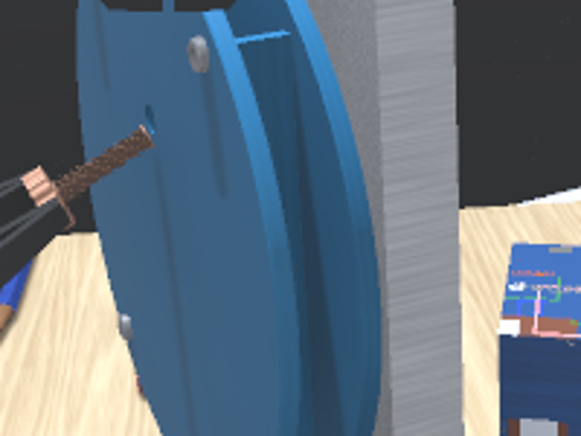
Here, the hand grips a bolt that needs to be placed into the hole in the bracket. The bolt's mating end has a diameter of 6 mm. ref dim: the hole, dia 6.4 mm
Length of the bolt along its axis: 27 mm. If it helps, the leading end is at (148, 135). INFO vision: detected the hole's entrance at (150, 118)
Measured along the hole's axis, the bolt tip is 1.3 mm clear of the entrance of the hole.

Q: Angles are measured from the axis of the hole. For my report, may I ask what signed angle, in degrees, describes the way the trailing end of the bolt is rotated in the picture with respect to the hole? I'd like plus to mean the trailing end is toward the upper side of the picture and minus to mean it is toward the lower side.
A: -22°

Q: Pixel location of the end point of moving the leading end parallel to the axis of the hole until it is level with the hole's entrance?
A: (154, 134)

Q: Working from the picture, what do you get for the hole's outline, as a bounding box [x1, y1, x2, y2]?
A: [145, 104, 154, 133]

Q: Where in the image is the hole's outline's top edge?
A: (147, 104)

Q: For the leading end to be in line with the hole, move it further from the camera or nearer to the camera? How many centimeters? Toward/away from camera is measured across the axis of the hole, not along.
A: Unclear from this view: probably between 0.70 cm nearer and 0.30 cm further. I'd look again from closer, or from another side.

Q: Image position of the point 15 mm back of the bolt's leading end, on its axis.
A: (89, 174)

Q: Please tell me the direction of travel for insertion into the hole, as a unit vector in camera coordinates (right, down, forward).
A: [0.94, -0.16, 0.29]

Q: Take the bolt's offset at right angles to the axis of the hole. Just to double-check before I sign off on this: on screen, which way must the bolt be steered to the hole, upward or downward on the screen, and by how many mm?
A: Upward, 3.5 mm

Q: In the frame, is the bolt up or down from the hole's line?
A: It's down from the line in the frame.

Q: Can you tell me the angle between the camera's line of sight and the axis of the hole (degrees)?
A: 75

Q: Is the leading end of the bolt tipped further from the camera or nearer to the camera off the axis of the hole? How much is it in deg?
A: 13 deg nearer

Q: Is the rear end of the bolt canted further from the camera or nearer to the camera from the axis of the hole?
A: further
